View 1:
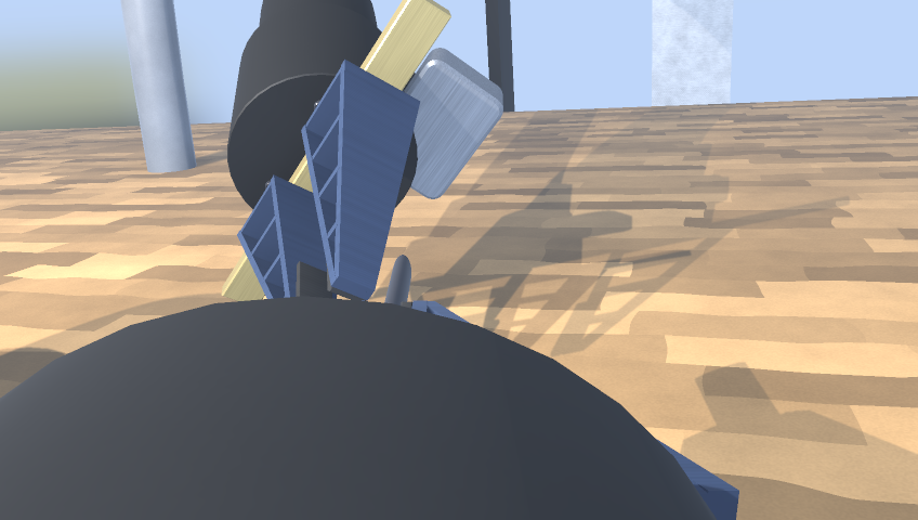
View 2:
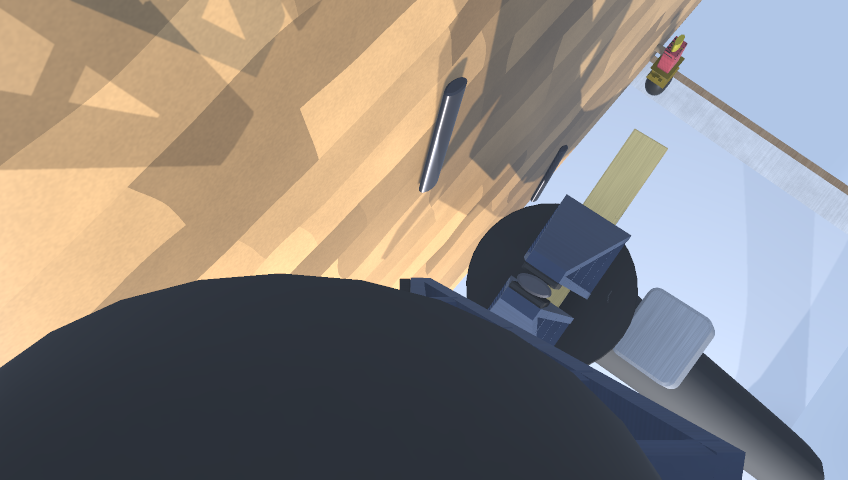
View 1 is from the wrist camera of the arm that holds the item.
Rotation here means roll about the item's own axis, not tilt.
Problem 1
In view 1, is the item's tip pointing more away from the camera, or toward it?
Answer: Away
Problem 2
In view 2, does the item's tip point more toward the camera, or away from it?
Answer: Toward
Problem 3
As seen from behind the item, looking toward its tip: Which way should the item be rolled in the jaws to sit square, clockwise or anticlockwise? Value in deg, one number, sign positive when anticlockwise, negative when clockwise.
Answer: 4
